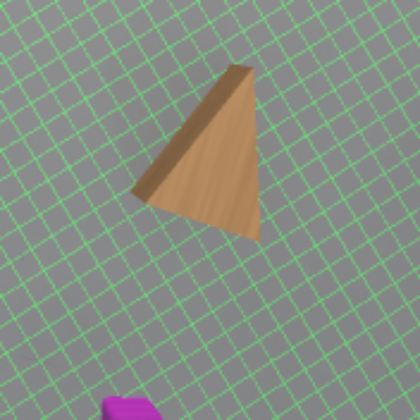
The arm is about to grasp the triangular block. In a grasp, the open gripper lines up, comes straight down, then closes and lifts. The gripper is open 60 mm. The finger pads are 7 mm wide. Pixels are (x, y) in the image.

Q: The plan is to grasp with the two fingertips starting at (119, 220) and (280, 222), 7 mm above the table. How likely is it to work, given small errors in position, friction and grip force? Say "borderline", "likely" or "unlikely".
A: borderline
